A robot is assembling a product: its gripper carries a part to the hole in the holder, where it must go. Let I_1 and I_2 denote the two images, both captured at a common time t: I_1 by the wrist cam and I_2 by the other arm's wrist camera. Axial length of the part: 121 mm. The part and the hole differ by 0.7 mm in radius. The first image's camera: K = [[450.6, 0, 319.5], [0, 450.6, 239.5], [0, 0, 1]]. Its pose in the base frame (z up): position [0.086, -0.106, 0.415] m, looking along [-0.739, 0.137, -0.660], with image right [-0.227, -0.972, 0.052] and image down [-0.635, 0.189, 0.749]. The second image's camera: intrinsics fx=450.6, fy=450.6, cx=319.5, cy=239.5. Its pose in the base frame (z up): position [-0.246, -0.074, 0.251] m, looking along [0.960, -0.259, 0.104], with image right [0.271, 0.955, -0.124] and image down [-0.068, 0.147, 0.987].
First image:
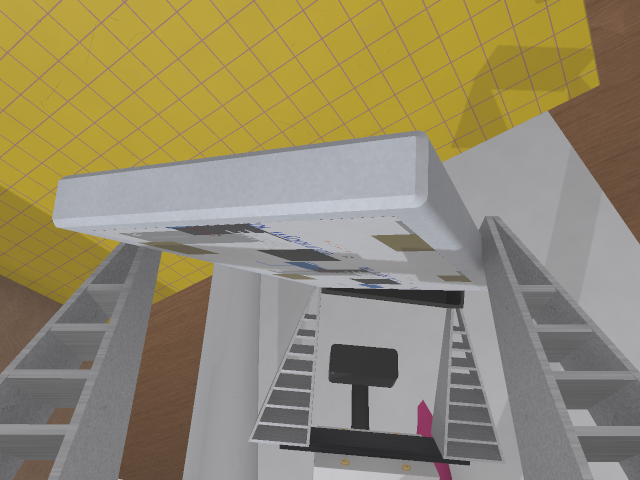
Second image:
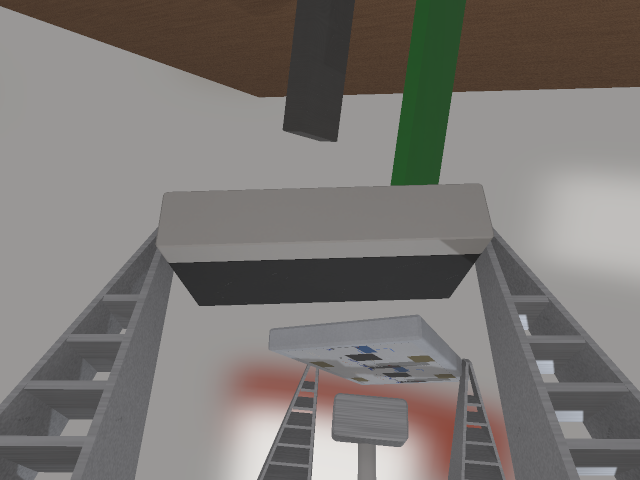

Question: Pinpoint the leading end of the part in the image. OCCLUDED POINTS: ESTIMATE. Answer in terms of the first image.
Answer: (401, 276)

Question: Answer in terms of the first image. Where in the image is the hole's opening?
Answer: (393, 286)

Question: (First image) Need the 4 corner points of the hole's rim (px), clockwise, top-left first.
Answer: (326, 267), (462, 283), (460, 305), (324, 289)

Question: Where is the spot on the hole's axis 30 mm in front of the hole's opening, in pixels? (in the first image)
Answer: (403, 284)

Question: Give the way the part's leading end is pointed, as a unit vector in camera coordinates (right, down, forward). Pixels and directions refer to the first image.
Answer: [0.42, 0.19, 0.89]

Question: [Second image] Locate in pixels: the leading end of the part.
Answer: (338, 332)

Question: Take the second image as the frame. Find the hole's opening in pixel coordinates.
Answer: (323, 279)

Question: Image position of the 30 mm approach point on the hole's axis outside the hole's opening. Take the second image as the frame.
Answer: (323, 311)

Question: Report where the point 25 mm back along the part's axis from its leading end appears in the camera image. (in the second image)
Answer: (359, 344)

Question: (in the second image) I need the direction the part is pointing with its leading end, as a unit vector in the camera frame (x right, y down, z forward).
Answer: [-0.43, -0.39, -0.81]

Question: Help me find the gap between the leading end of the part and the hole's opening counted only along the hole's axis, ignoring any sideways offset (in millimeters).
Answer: 61.7

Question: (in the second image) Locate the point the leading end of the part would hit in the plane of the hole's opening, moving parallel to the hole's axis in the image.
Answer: (345, 276)

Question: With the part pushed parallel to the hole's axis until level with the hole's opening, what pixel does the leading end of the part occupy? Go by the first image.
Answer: (381, 283)

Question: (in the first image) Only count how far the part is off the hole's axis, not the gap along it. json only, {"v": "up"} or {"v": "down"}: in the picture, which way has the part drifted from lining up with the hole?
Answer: {"v": "up"}

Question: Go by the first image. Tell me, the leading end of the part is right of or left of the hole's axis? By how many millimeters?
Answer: 6.5 mm left

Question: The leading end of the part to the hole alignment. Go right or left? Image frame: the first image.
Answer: Right

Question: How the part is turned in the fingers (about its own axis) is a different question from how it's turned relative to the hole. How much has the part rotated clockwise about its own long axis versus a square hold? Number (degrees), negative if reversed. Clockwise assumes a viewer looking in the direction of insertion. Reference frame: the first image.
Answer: 3.6

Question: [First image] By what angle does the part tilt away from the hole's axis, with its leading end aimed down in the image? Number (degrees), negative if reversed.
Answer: 3.8

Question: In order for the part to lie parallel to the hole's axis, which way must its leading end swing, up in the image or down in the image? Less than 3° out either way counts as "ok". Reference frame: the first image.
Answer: Up

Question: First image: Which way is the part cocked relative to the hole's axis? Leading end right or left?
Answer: Right

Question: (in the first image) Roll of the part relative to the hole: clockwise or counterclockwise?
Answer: Counterclockwise

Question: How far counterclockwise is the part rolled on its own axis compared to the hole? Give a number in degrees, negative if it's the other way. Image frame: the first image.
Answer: 3.9
